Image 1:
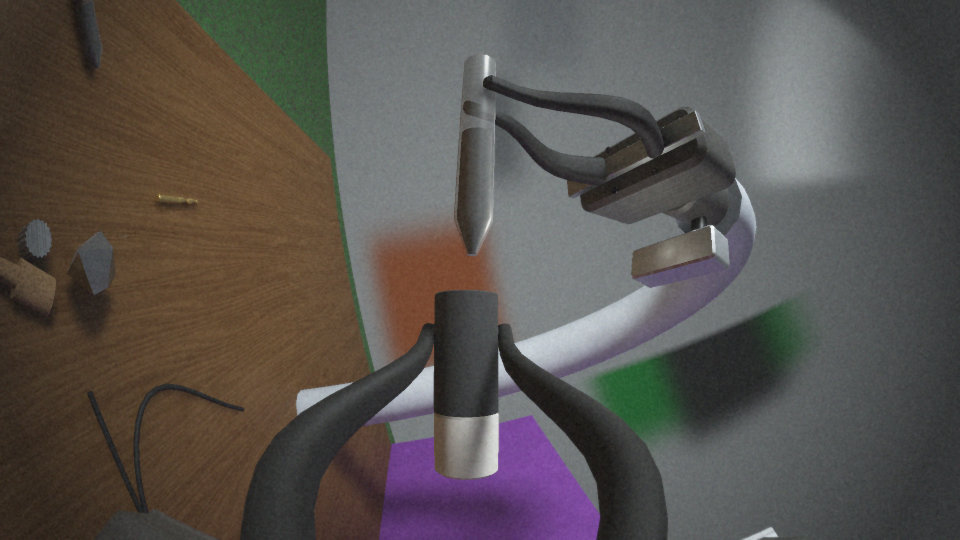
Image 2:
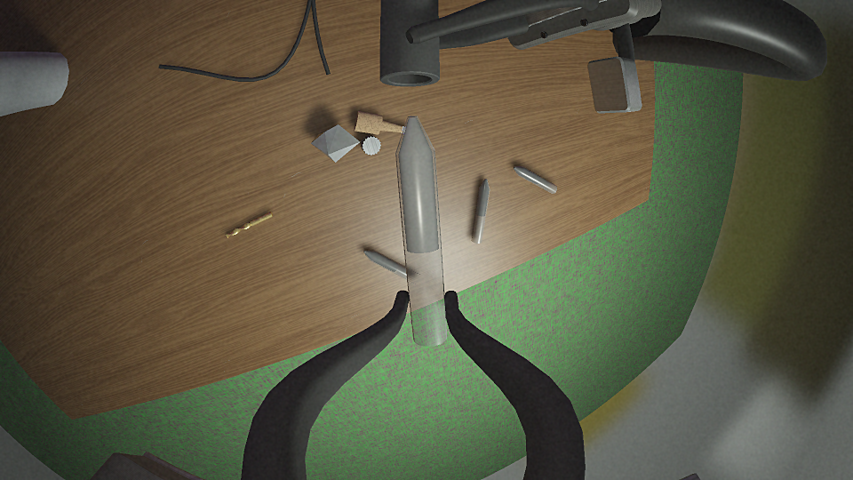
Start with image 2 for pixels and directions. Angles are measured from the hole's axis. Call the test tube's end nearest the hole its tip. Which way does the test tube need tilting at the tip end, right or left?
Right
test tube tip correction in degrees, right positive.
3.7
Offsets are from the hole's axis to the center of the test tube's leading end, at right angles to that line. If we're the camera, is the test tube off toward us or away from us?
toward us
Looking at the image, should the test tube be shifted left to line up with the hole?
Yes
